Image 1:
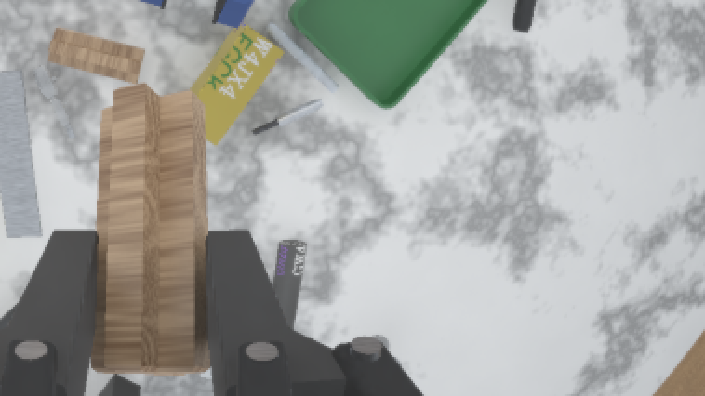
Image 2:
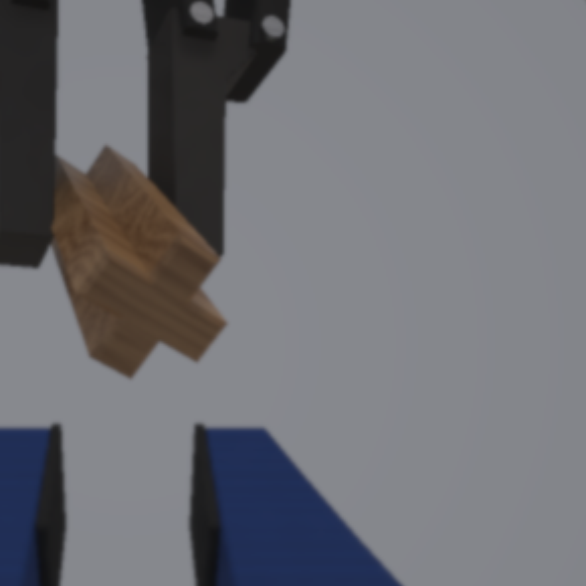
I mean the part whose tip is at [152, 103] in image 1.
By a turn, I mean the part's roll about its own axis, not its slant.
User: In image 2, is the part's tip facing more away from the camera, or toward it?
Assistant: Toward
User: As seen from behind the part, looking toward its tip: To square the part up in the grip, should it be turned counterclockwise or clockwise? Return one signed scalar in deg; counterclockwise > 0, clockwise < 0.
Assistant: -26
